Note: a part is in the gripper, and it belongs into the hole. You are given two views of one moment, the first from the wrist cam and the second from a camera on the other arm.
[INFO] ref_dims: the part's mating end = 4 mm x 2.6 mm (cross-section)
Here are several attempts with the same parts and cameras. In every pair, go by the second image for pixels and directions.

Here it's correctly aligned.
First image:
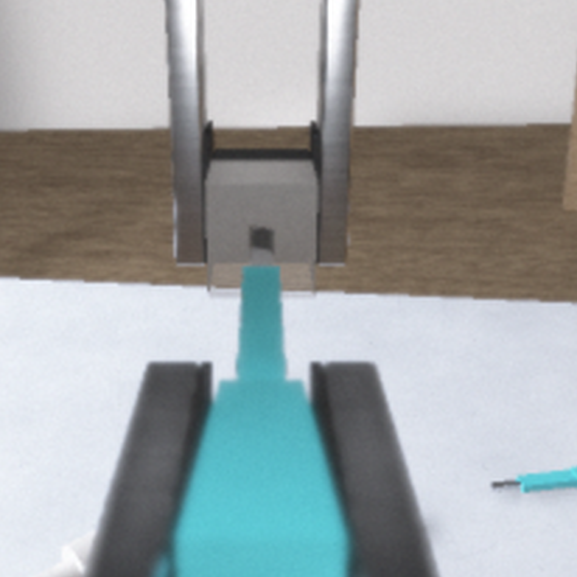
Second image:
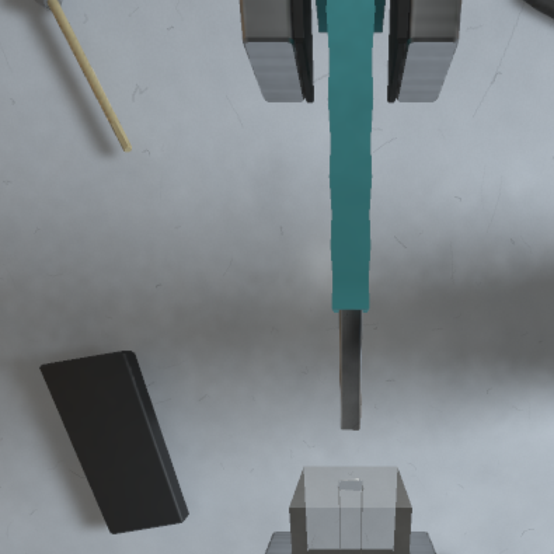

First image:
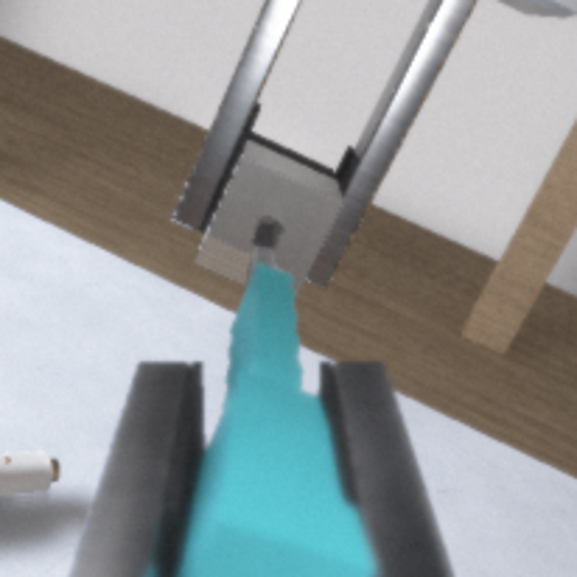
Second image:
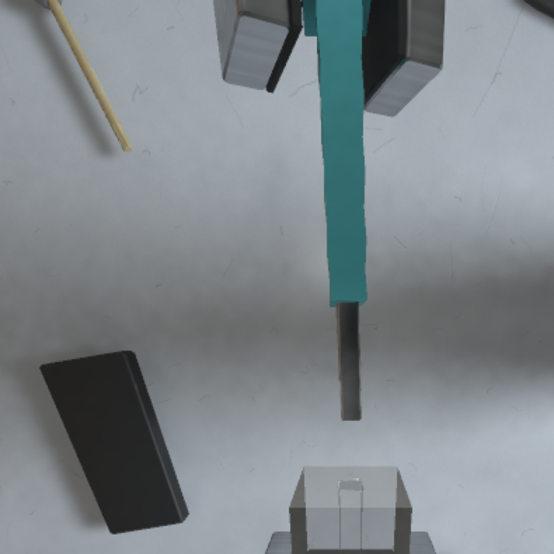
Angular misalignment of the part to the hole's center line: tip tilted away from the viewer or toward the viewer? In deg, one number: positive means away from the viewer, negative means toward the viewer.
-1

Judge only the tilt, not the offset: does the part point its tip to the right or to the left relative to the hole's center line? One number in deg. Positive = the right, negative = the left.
2
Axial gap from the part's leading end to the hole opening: 8.6 mm

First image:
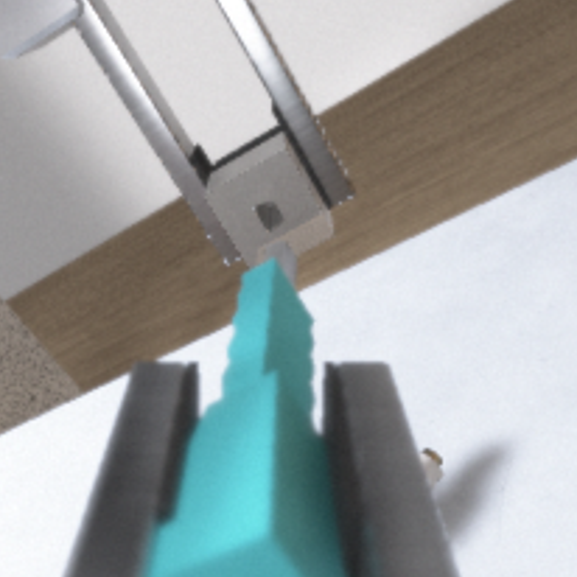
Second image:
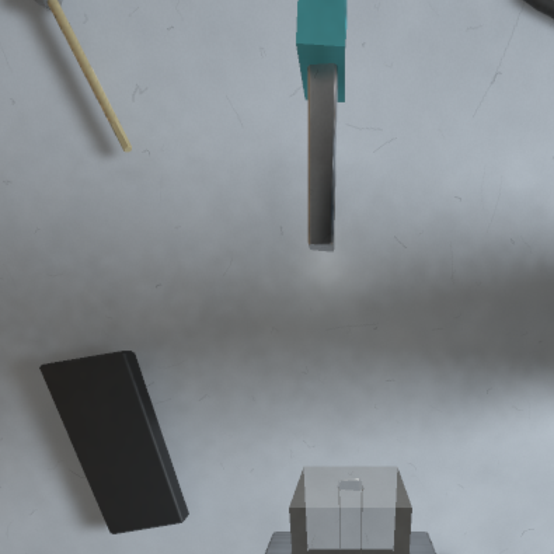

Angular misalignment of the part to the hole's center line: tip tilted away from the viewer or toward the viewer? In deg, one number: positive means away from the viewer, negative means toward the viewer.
0

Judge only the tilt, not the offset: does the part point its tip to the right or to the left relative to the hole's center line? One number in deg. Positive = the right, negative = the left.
-2
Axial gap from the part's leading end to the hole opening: 27.0 mm

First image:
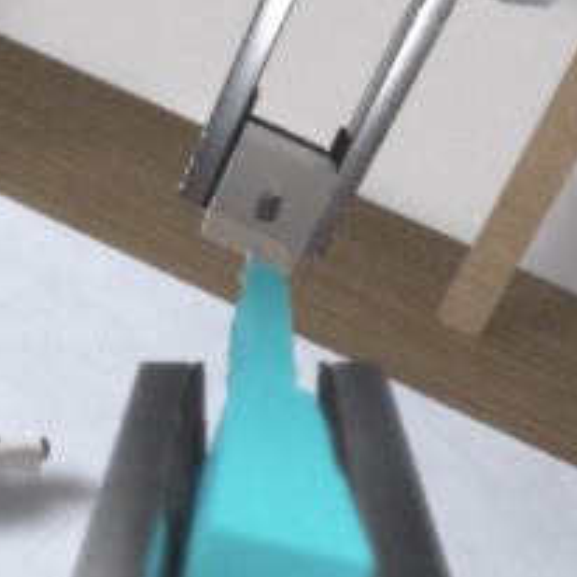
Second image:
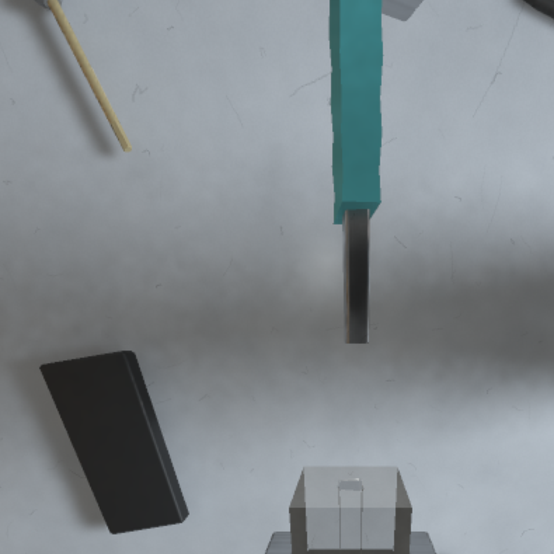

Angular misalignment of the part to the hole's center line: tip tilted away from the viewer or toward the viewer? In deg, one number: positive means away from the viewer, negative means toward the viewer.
-1

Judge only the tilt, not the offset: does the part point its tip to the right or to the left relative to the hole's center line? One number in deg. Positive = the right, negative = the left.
1
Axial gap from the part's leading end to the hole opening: 17.6 mm

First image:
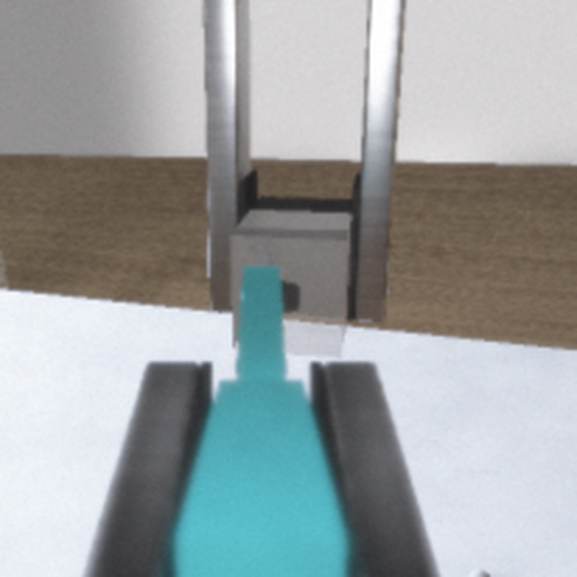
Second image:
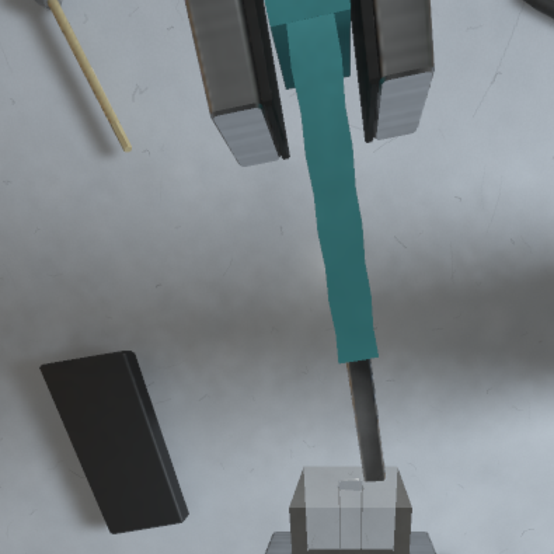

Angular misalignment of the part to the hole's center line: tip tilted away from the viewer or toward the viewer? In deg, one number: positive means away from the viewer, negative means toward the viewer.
-2

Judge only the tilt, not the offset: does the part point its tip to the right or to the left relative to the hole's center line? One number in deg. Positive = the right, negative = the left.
9
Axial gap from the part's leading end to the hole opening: 2.9 mm
